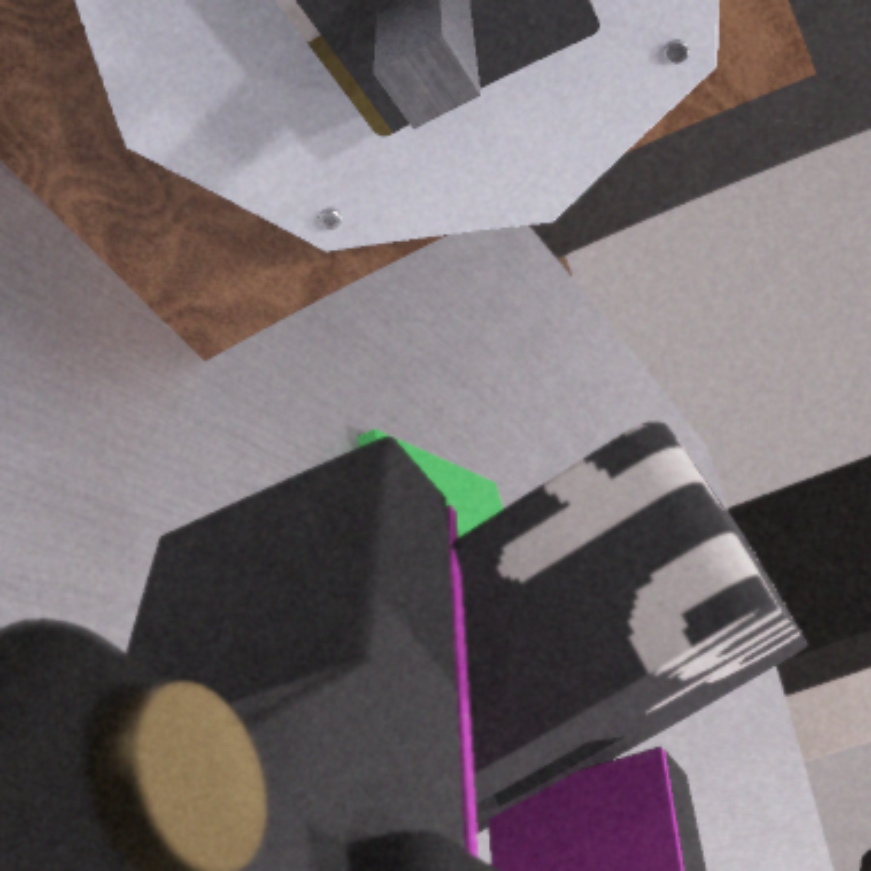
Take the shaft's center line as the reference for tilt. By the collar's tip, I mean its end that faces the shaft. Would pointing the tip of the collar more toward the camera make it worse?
Yes

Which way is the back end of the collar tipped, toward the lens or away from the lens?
Away from the lens

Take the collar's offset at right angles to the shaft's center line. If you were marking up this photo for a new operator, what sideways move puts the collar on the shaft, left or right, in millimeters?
Left, 1.1 mm

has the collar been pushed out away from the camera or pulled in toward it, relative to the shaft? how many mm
pushed out away from the camera, 1.9 mm

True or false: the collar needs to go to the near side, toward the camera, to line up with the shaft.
True

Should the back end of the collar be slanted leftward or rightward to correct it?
It should be slanted leftward.
